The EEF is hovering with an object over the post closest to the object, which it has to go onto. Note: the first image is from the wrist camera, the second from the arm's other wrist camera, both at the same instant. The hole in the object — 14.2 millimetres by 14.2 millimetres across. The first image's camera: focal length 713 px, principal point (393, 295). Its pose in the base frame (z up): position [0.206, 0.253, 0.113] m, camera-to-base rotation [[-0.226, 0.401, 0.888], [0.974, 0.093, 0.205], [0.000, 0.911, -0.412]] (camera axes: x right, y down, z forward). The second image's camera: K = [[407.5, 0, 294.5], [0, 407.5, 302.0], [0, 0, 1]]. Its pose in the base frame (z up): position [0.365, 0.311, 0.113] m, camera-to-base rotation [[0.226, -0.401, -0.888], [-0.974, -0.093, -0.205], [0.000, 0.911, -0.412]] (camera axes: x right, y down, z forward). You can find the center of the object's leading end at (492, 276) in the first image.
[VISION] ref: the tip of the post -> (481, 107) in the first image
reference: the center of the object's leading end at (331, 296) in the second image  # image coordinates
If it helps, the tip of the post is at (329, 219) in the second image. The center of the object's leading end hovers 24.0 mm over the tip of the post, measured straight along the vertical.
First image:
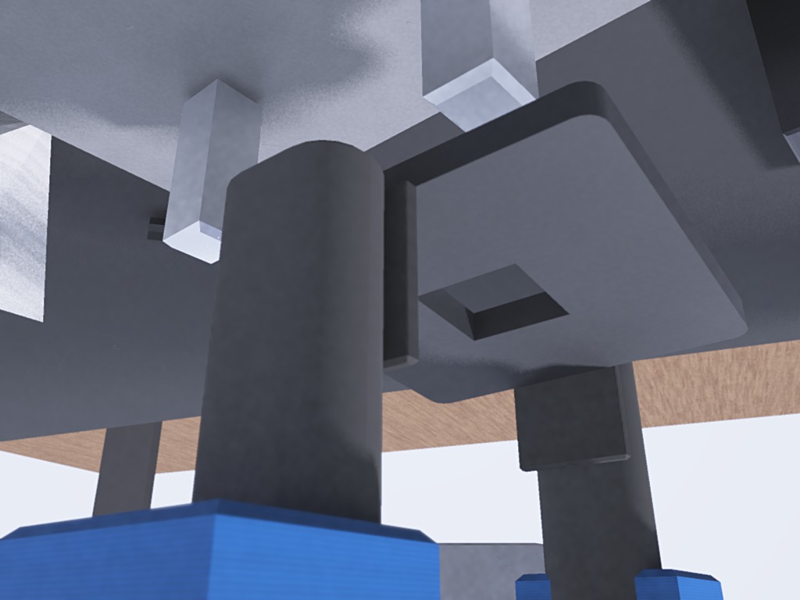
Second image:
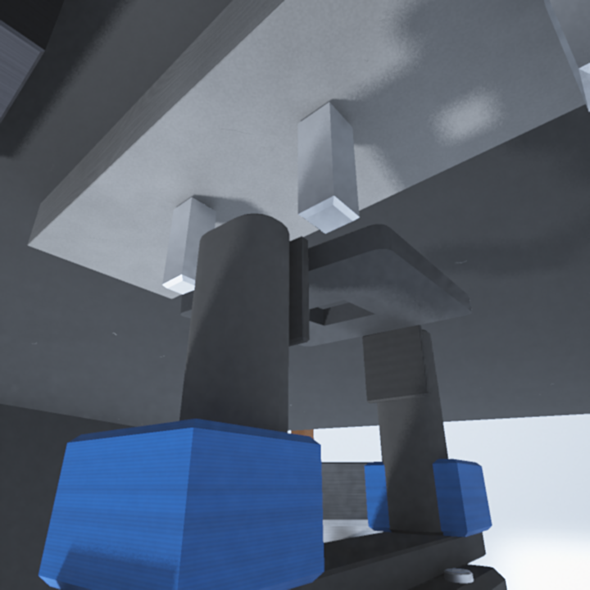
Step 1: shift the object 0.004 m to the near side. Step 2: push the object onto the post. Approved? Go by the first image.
No. Tilt the object's rear end 6 degrees to the far side, pivoting on its leading end. Roll it 3 degrees counterclockwise, as seen from its rear end. Then make that move, and guide it straight on.
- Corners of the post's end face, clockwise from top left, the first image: (436, 105), (491, 76), (527, 110), (473, 136)
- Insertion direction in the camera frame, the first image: [0.00, -0.91, 0.41]
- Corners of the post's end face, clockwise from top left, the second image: (305, 218), (333, 204), (352, 221), (325, 233)
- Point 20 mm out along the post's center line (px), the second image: (331, 287)
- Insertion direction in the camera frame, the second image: [0.00, -0.91, 0.41]
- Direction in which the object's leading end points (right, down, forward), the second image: [-0.04, -0.95, 0.31]
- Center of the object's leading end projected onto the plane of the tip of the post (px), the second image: (328, 211)
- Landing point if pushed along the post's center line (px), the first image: (482, 125)
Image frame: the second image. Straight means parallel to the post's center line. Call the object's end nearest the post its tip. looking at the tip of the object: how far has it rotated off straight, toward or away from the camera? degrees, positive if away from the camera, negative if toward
-6°
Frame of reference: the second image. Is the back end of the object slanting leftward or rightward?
It slants rightward.
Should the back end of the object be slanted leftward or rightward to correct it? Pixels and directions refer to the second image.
It should be slanted leftward.
